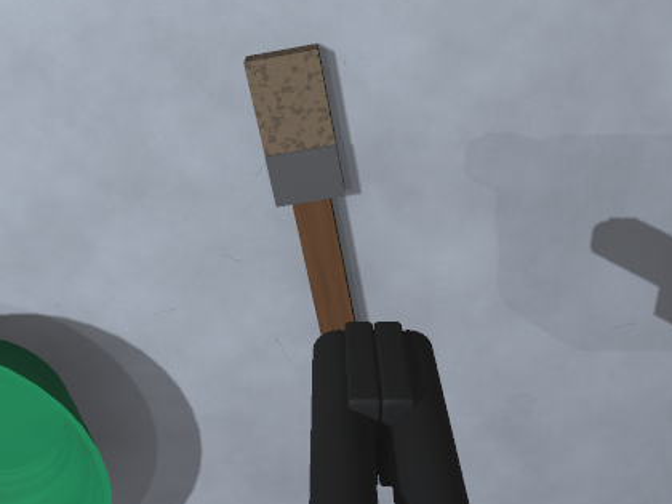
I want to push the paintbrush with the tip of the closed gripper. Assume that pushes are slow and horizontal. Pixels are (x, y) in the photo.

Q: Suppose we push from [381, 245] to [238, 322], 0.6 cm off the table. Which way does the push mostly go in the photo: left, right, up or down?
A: left

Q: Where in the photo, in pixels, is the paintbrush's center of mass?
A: [312, 205]

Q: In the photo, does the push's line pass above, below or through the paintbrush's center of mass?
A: Below it

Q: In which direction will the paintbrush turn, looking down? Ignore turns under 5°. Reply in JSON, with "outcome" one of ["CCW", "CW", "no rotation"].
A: {"outcome": "CW"}
